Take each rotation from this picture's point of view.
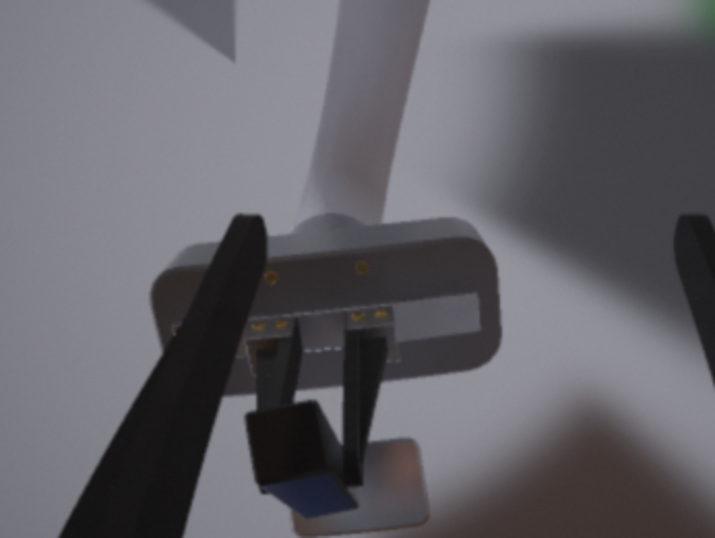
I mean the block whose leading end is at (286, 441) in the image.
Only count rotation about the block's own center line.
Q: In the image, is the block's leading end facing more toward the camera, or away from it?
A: toward
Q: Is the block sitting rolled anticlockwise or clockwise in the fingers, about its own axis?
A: anticlockwise
